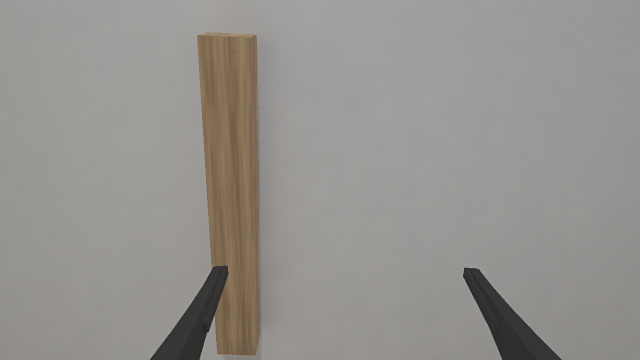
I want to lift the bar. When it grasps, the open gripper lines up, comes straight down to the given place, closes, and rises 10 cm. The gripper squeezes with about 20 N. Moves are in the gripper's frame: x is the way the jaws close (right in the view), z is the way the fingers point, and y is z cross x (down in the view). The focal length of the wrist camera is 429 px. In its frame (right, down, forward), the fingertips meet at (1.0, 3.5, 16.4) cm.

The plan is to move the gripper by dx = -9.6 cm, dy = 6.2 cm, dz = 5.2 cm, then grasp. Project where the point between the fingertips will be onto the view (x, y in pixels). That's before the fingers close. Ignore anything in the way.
(162, 309)

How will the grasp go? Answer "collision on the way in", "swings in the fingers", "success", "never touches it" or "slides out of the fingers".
collision on the way in
